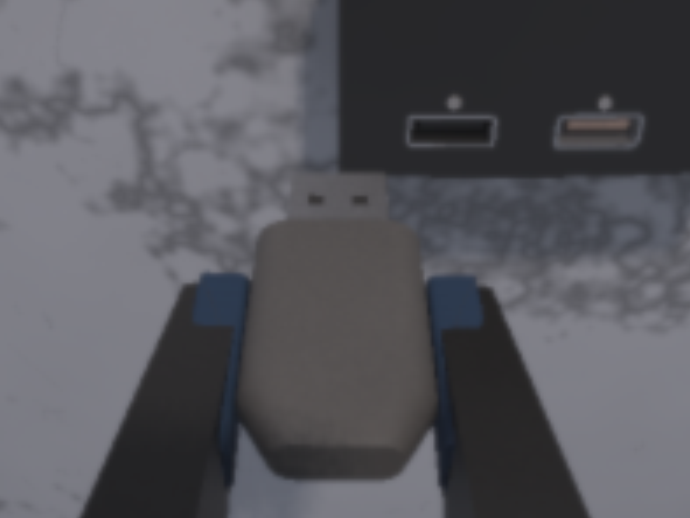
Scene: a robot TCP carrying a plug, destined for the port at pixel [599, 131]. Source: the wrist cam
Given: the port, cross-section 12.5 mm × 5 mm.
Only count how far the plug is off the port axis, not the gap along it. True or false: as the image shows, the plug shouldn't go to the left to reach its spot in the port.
True
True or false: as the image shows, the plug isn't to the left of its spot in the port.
False
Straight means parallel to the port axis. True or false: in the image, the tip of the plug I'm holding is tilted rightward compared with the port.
False
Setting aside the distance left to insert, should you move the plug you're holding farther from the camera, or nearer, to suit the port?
Farther
